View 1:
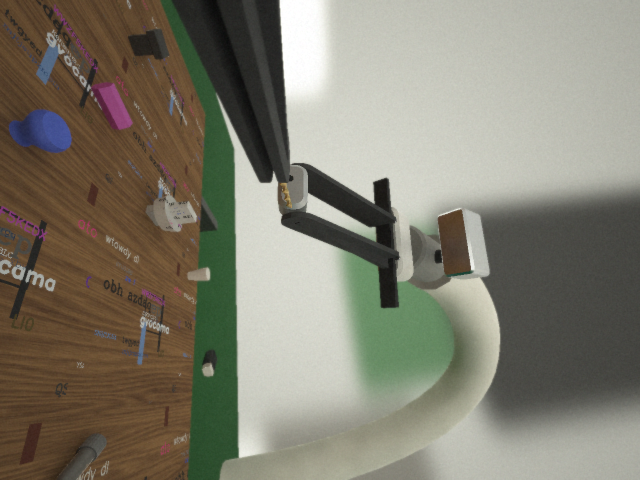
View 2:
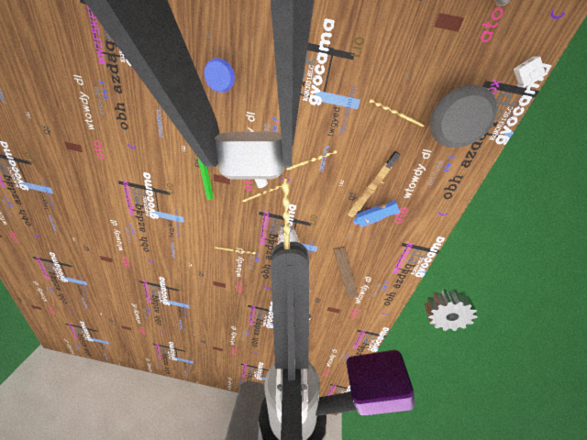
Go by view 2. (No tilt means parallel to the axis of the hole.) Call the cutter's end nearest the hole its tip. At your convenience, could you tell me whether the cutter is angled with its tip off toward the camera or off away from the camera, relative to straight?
Toward
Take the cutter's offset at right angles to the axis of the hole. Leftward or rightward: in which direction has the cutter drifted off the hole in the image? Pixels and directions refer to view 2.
Rightward
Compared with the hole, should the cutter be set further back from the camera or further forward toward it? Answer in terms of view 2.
Further back
